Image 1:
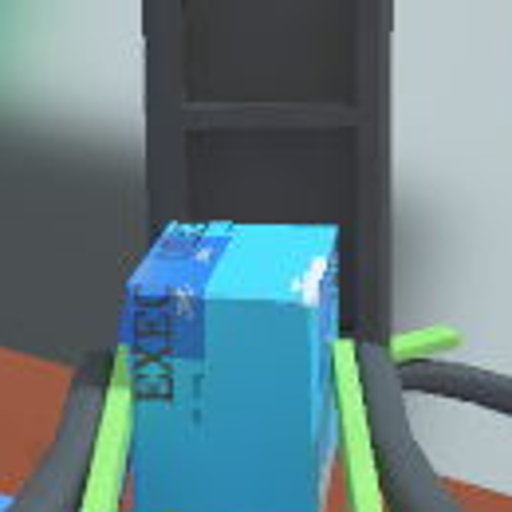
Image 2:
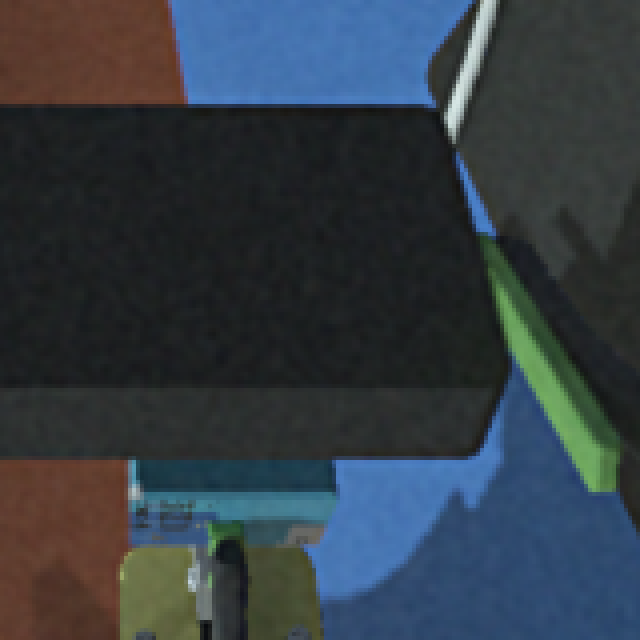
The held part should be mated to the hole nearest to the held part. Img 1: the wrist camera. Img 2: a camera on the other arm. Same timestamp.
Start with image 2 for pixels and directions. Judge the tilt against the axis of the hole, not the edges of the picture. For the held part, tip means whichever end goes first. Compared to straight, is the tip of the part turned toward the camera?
Yes
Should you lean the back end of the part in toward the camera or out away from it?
toward
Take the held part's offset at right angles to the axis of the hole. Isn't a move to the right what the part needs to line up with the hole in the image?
No
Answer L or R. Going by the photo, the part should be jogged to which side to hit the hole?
L
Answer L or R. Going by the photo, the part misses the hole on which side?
R
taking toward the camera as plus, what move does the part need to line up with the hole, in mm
+2.7 mm
